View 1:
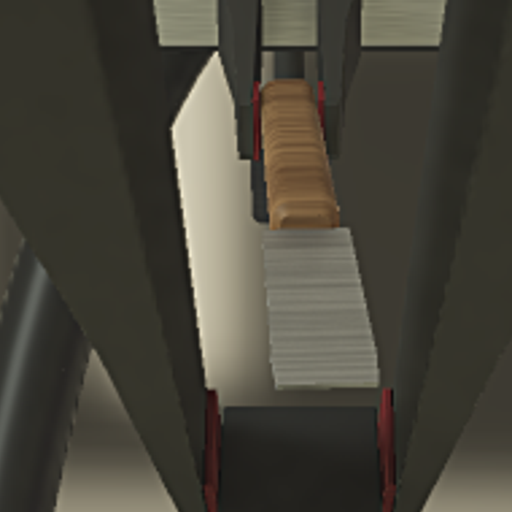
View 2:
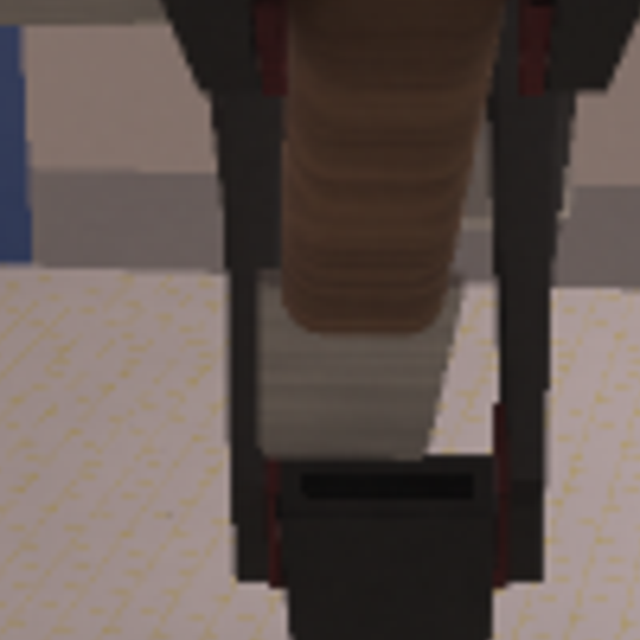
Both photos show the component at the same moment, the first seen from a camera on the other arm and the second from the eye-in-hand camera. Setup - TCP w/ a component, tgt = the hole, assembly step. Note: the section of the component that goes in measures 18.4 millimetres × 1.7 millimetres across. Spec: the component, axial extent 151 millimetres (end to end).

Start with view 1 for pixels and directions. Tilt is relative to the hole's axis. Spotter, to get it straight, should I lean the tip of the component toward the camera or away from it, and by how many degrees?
Away from the camera, 13°

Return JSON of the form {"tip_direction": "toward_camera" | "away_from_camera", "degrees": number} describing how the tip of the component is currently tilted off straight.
{"tip_direction": "toward_camera", "degrees": 13}

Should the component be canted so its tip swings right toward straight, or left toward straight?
Left

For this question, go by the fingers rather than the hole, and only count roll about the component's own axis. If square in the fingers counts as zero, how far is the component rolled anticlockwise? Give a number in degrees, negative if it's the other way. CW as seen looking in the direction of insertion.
0

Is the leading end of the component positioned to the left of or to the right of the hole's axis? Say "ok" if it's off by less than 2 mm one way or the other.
Right

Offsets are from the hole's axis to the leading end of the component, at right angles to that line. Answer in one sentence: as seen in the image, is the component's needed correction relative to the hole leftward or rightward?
Its needed correction is leftward.

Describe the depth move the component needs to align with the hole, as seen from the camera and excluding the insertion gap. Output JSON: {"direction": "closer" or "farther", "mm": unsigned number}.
{"direction": "closer", "mm": 1}

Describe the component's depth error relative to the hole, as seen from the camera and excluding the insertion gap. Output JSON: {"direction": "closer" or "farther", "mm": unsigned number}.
{"direction": "farther", "mm": 1}
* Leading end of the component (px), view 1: (327, 385)
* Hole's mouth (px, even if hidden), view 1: (299, 422)
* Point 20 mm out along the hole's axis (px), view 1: (299, 340)
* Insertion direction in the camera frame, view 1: [0.00, 0.77, -0.64]
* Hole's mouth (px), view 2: (387, 485)
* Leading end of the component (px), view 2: (342, 454)
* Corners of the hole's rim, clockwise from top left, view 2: (300, 473), (473, 473), (473, 497), (300, 497)
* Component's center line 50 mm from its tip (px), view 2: (357, 322)
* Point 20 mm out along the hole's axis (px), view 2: (384, 401)
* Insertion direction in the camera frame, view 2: [0.03, 0.59, 0.81]
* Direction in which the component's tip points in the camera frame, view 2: [-0.02, 0.39, 0.92]
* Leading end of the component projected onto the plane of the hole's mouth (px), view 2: (345, 495)
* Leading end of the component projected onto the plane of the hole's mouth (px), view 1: (328, 428)

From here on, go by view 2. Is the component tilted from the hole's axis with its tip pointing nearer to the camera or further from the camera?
Further
